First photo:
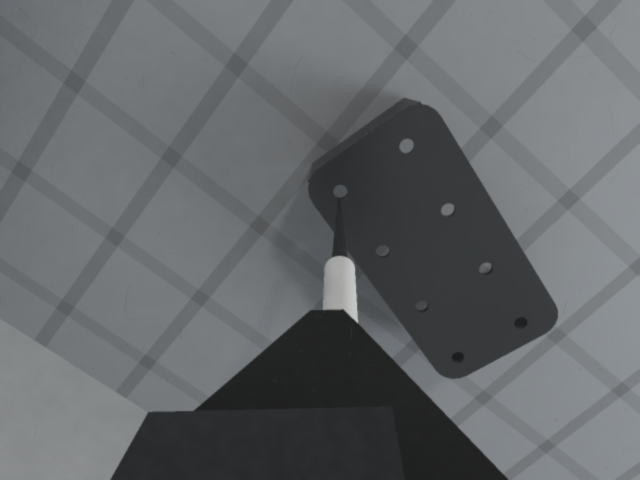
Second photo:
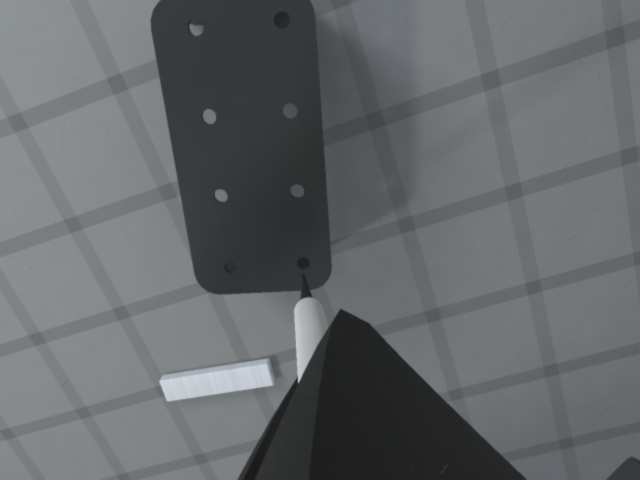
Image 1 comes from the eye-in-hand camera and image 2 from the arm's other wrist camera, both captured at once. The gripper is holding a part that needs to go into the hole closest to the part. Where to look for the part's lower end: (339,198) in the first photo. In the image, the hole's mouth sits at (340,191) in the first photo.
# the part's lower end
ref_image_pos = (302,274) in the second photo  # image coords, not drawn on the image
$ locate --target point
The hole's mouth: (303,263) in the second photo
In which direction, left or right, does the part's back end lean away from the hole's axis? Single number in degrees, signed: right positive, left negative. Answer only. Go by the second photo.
+4

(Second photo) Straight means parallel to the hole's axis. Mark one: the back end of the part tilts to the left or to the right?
right

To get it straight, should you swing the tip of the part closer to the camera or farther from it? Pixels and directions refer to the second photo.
closer

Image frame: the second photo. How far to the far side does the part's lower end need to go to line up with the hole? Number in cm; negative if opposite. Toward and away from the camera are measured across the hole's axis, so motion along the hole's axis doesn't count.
-0.01

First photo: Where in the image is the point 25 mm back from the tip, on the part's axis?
(339,230)

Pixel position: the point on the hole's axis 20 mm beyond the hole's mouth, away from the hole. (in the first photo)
(340,204)

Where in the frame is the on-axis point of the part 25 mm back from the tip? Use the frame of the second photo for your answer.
(305,291)

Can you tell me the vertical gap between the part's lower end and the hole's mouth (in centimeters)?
1.15 cm

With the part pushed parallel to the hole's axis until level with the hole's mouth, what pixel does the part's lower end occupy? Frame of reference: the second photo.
(304,263)

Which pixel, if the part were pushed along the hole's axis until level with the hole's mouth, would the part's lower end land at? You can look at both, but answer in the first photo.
(338,192)
